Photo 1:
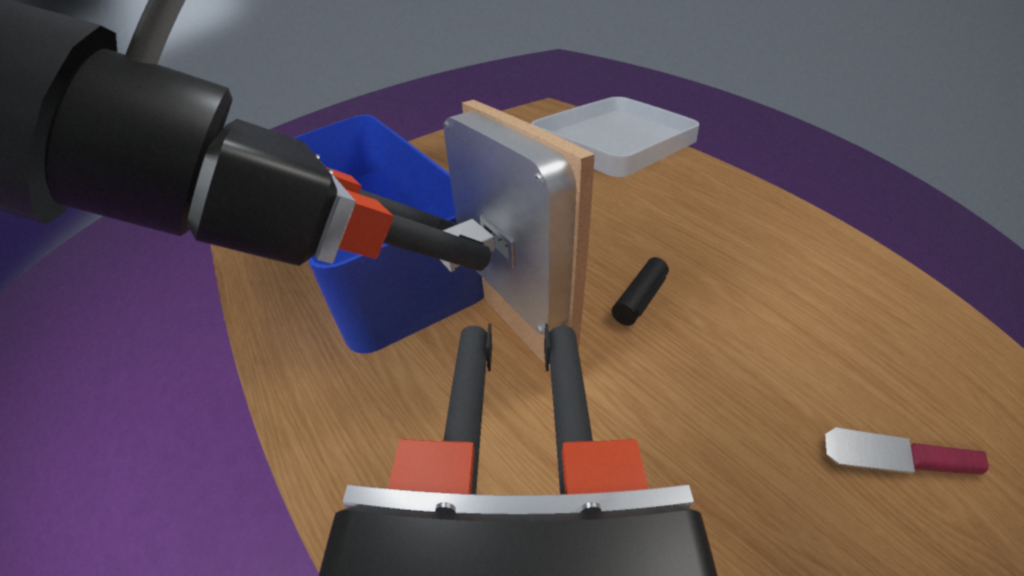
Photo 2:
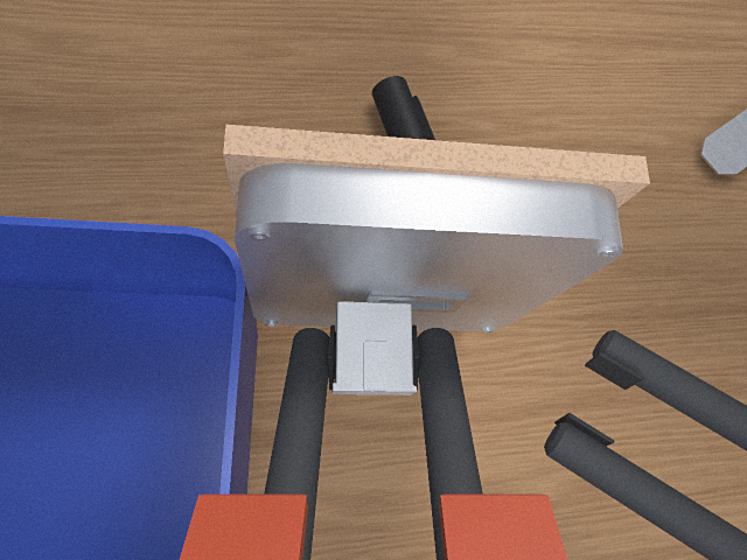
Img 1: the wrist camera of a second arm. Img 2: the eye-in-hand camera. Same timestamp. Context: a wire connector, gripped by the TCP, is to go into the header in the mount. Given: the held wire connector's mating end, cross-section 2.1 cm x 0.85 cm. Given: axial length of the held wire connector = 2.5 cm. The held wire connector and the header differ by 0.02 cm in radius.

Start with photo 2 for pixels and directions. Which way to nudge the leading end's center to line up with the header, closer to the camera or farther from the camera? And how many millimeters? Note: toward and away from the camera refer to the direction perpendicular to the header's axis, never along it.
0.1 mm closer
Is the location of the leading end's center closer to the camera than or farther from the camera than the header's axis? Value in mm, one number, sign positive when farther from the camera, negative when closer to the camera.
0.1
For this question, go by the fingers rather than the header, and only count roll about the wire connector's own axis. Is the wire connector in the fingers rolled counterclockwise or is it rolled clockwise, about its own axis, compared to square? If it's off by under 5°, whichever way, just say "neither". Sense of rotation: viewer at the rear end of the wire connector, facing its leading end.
clockwise
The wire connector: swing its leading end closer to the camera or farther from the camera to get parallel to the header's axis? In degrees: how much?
0°
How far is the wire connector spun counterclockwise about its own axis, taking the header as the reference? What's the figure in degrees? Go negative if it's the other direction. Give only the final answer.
2
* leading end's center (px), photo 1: (483, 234)
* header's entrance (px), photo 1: (495, 241)
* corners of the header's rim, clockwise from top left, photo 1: (483, 223), (507, 244), (508, 260), (485, 238)
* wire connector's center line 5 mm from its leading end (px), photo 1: (474, 237)
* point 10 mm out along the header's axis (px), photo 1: (477, 249)
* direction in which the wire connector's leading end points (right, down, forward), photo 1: [0.82, -0.41, 0.39]
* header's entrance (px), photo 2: (414, 305)
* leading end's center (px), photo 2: (373, 306)
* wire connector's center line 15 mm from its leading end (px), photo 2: (373, 357)
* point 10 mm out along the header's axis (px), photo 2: (415, 339)
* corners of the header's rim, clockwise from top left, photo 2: (379, 299), (455, 302), (446, 310), (375, 307)
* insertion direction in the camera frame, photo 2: [0.00, -0.95, 0.30]
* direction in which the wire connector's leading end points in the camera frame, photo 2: [0.00, -0.95, 0.30]
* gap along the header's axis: 0.2 mm
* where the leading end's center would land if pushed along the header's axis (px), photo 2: (373, 305)
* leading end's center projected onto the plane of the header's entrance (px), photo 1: (483, 234)
